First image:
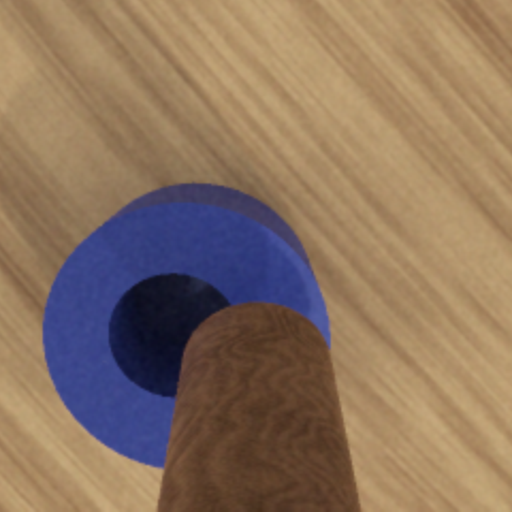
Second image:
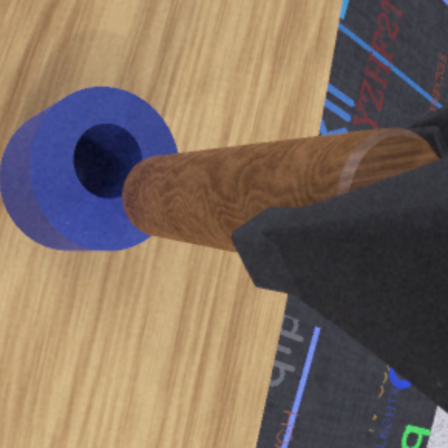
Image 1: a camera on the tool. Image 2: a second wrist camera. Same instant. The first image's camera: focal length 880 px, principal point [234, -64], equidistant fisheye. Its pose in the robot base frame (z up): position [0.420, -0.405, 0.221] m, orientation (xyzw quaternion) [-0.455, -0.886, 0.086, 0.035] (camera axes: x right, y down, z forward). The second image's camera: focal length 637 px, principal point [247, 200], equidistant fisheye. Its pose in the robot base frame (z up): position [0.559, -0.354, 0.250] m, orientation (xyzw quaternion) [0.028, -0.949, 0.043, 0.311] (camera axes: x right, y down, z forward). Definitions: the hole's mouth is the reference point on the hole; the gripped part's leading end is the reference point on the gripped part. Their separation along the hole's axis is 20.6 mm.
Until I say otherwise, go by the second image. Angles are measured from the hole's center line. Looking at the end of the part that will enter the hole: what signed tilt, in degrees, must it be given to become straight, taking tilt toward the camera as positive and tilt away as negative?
9°

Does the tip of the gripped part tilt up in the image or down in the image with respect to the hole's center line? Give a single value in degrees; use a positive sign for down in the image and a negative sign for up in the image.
-3

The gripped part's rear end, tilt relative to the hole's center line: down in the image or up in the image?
Down

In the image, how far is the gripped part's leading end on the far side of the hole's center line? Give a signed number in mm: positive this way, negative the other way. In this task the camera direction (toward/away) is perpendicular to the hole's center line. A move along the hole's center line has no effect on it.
5.8

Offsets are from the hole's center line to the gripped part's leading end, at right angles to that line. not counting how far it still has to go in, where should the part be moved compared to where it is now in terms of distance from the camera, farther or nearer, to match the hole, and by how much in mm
nearer, 5.8 mm

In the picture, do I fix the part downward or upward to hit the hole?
Fix it upward in the picture.
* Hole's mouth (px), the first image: [174, 336]
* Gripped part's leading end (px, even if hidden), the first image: [256, 364]
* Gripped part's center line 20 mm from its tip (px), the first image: [257, 418]
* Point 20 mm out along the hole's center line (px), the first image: [165, 364]
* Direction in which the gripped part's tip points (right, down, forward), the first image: [0.02, 0.02, 1.00]
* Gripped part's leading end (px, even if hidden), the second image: [159, 196]
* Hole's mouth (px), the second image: [108, 160]
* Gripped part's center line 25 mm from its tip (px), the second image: [188, 197]
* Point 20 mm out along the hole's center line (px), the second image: [133, 153]
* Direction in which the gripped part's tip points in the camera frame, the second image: [-0.47, -0.02, 0.88]
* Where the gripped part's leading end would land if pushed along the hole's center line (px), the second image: [132, 200]
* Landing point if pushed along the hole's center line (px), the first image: [256, 335]

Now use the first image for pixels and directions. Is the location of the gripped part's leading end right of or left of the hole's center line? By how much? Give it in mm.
16.4 mm right
